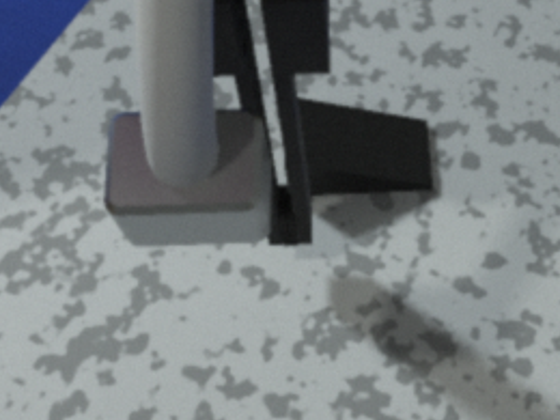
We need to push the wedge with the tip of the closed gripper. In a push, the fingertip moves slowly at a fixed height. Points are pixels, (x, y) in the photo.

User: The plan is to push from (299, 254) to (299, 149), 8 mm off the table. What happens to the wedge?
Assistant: It slides, and turns clockwise by about 30° (seen from above).

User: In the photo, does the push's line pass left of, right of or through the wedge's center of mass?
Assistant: Left of it

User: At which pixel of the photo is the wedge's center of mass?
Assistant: (341, 149)
